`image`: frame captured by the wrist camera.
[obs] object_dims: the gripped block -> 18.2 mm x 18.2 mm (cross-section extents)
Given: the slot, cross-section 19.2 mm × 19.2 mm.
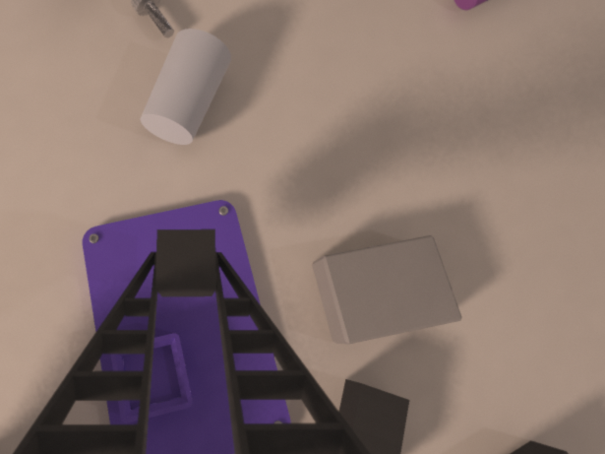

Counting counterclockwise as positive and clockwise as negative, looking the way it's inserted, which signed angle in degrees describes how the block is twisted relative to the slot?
-12.5°

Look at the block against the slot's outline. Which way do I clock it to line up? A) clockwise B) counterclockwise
B

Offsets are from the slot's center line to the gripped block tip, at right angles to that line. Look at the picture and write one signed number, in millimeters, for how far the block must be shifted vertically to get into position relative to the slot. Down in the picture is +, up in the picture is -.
+37 mm

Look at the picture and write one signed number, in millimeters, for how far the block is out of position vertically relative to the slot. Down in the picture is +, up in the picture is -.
-37 mm

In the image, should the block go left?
Yes

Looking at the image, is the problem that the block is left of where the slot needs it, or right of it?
It's right of it.

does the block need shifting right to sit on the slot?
no
